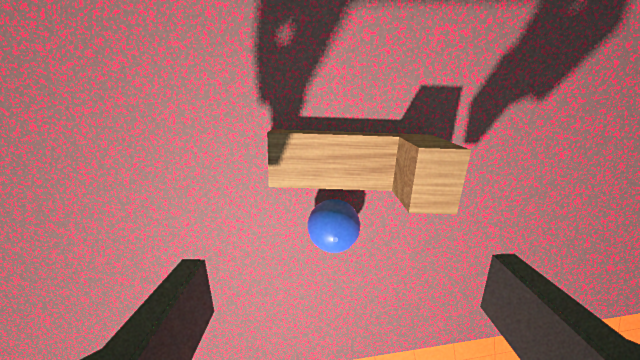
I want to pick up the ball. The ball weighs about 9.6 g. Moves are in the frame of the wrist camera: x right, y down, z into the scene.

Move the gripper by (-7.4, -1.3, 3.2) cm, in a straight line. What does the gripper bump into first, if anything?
Nothing

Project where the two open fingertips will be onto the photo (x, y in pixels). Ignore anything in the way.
(86, 232) and (291, 228)
